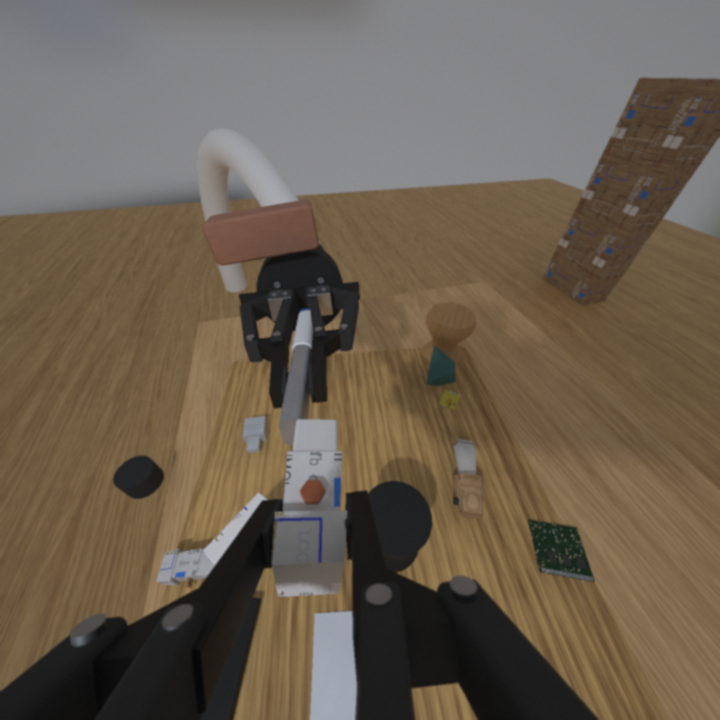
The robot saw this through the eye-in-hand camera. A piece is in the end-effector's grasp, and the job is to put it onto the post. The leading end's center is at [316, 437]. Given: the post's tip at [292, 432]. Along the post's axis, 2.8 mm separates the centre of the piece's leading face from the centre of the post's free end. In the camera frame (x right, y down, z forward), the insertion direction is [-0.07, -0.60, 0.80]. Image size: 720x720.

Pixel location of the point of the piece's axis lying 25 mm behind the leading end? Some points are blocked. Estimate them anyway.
[313, 494]
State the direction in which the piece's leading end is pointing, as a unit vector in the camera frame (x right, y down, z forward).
[-0.07, -0.60, 0.80]
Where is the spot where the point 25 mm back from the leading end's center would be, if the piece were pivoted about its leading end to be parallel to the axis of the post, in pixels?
[313, 494]
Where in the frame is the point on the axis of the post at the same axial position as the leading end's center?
[291, 438]
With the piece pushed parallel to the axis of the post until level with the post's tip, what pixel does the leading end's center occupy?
[316, 432]
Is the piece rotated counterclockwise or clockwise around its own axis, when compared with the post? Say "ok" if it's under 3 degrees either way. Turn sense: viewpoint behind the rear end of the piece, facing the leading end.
Clockwise
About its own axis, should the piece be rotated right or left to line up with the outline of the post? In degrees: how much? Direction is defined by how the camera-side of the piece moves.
8 degrees left
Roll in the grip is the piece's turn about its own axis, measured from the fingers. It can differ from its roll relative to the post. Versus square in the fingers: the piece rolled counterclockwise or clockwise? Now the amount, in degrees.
8 degrees clockwise
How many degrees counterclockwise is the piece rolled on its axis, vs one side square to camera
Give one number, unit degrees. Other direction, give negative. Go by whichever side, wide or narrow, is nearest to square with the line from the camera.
1
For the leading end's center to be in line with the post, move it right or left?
Left
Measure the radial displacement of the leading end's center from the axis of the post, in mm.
10.1
